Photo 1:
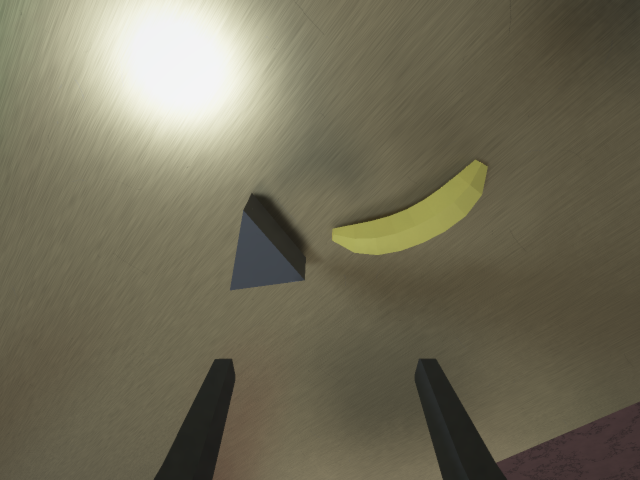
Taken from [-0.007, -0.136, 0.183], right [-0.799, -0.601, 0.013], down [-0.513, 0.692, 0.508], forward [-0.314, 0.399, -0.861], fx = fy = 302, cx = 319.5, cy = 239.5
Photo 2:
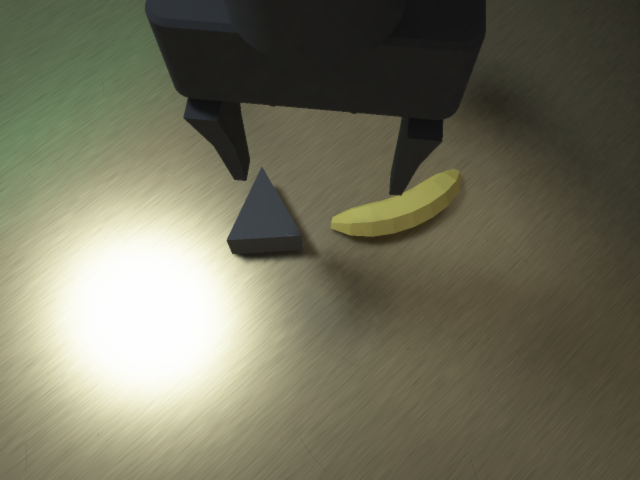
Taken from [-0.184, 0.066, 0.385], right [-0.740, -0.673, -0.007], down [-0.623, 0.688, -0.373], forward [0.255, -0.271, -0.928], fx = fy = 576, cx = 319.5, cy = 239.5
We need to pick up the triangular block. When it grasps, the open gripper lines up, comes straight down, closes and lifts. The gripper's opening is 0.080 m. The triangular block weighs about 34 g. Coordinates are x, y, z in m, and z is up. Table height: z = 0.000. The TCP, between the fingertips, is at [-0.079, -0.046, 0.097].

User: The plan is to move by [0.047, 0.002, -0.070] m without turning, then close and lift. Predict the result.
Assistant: A finger catches its edge, and pushes it aside.
